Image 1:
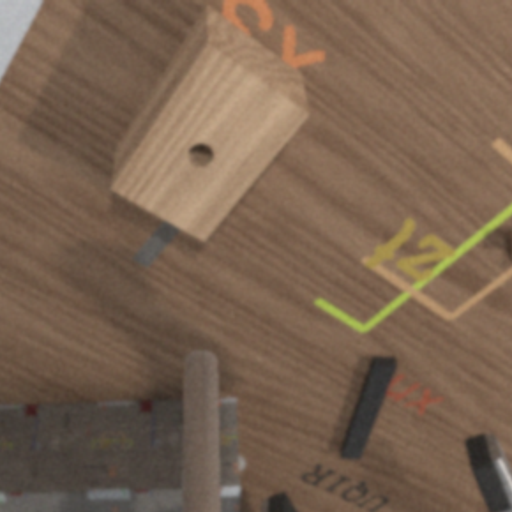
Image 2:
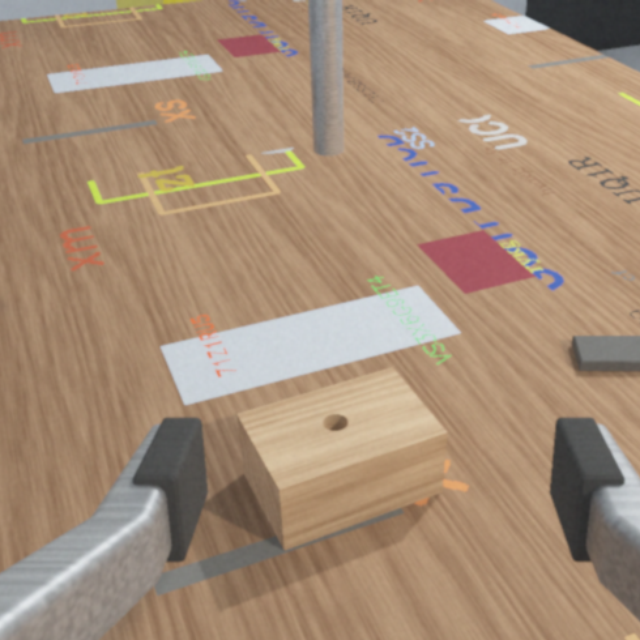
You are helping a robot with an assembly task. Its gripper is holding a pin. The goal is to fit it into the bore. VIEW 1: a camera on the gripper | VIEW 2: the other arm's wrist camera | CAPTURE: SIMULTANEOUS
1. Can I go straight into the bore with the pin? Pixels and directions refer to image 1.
Yes. It's lined up and straight, so push it straight in.
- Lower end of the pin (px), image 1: [200, 361]
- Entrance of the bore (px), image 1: [200, 155]
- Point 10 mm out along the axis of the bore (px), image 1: [200, 173]
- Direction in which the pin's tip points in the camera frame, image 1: [0.00, -0.77, 0.64]
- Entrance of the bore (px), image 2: [335, 422]
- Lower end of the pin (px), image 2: [328, 149]
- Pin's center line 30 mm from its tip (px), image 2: [325, 20]
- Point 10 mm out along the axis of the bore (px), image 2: [334, 396]
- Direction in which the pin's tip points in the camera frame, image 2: [-0.01, 0.80, 0.60]
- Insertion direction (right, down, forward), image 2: [-0.01, 0.80, 0.60]
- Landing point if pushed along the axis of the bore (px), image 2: [335, 422]
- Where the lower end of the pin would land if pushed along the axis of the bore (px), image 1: [200, 155]
